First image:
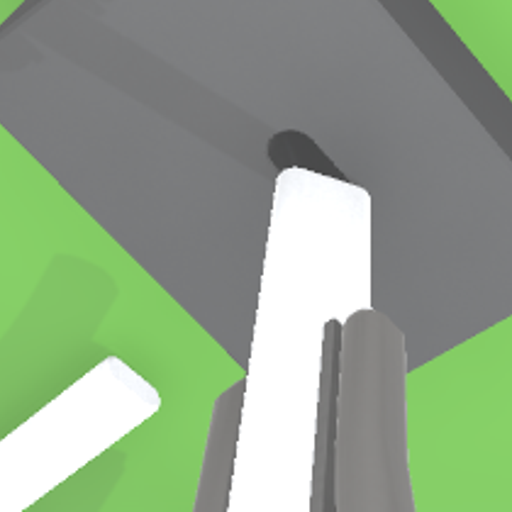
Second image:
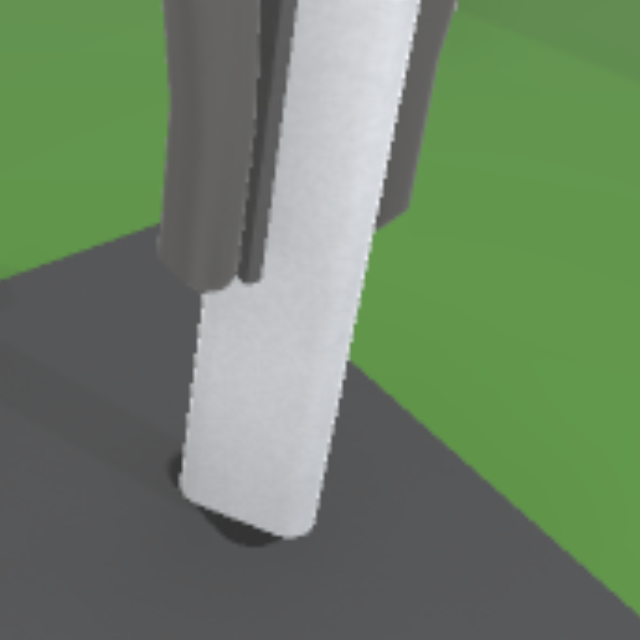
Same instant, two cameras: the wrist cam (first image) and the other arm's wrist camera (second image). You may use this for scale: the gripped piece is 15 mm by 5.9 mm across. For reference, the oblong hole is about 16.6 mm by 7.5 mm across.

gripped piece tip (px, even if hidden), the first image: (323, 189)
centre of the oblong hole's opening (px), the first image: (310, 173)
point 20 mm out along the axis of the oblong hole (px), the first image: (294, 259)
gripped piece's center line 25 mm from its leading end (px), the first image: (315, 307)
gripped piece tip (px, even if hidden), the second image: (246, 506)
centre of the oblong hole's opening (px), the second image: (227, 493)
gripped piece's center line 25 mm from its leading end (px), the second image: (275, 326)
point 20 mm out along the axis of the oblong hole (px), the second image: (238, 349)
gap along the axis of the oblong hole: 0.5 mm
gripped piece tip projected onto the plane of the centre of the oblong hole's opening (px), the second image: (245, 510)
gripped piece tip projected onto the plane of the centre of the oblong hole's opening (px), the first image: (324, 187)
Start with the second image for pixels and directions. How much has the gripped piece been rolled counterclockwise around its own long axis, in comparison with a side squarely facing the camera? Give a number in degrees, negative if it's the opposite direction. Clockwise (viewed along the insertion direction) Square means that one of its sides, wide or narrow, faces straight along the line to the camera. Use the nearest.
-17
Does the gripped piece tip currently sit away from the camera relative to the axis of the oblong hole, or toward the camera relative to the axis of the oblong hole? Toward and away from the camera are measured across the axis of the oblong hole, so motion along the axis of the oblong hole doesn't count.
toward
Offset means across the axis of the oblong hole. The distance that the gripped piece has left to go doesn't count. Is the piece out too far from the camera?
No
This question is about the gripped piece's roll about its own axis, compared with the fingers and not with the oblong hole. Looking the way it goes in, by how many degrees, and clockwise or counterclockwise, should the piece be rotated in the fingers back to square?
It should be rotated 31° clockwise back to square.
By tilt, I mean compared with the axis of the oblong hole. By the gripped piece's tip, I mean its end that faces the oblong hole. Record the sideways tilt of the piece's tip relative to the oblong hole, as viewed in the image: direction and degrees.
Left, 3°
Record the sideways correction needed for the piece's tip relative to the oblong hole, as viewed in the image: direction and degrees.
Right, 3°
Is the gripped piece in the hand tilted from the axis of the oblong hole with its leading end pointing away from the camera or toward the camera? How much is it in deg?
1 deg away
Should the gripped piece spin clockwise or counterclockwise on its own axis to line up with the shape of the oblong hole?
clockwise
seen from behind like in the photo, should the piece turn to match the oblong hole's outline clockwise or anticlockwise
clockwise
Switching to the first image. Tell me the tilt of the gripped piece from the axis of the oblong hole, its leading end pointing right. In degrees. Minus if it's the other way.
-3
